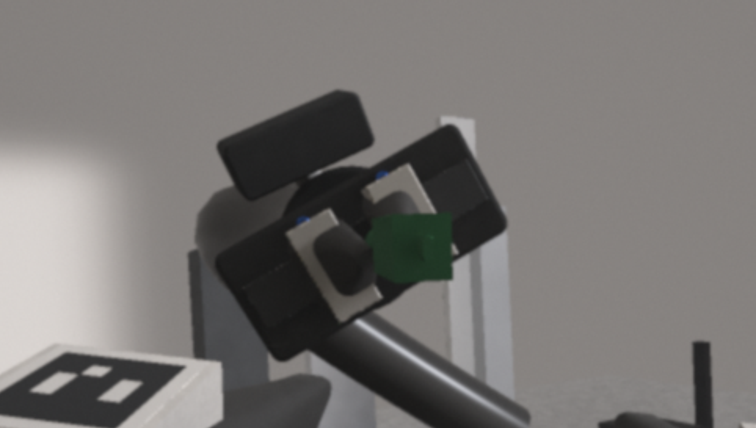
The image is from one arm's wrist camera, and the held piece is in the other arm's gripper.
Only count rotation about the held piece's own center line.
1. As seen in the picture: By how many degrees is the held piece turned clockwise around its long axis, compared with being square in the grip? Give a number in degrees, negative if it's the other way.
28

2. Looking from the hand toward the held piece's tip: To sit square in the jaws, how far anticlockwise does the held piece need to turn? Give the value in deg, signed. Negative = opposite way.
-28

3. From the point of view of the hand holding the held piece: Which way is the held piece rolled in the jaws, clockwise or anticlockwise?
Anticlockwise

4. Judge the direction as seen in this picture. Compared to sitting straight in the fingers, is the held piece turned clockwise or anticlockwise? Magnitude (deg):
Clockwise, 28 degrees
